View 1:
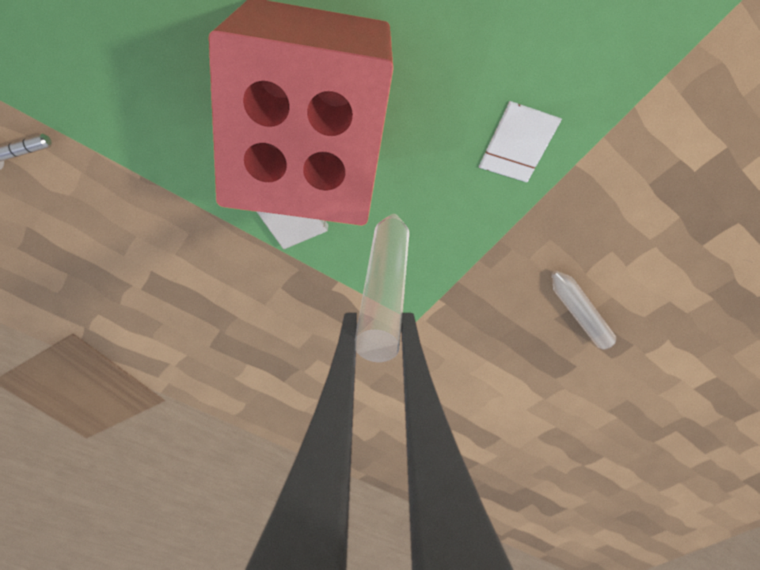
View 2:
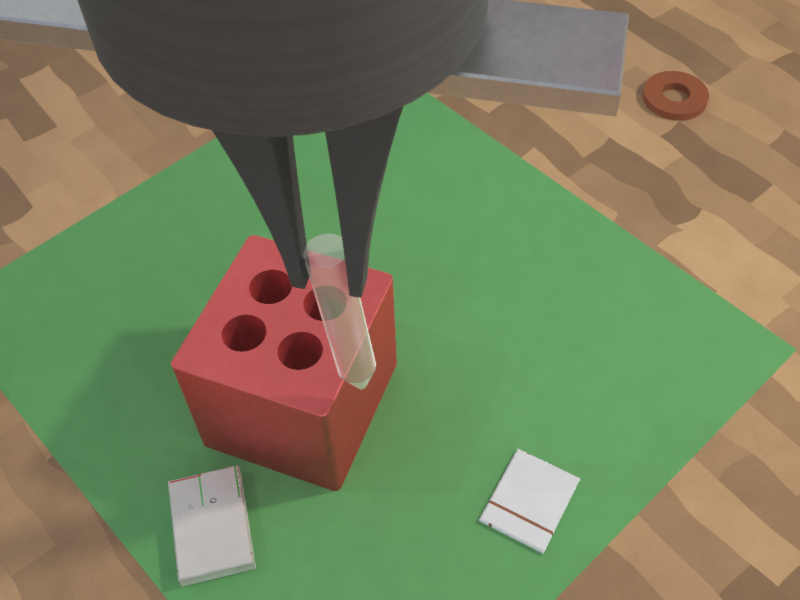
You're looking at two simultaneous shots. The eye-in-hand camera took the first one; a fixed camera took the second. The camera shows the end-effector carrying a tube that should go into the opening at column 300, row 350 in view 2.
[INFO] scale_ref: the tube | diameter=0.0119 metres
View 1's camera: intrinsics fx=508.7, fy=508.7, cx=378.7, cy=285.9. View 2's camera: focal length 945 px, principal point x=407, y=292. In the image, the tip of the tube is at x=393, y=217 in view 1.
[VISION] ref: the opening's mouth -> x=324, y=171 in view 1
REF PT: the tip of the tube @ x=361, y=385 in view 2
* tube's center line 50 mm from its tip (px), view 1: x=381, y=307
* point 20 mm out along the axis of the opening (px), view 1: x=319, y=198
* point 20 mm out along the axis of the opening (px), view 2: x=293, y=316
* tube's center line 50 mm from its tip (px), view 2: x=335, y=288
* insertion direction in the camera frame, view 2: [0.02, 0.60, 0.80]
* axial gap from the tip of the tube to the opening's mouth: 8 mm
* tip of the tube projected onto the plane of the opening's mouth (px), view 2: x=363, y=398
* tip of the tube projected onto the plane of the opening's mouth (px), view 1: x=393, y=206
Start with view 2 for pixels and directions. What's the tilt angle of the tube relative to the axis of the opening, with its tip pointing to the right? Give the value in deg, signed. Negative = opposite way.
5
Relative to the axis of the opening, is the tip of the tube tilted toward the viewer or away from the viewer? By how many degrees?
toward, 2 degrees
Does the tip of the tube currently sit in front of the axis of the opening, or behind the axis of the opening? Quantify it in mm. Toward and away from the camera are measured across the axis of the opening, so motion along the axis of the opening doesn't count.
in front, 22 mm
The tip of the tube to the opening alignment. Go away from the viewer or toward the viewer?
away
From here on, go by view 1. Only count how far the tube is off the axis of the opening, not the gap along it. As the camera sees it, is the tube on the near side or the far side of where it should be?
the far side
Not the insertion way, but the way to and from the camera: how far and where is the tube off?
12 mm too far from the camera
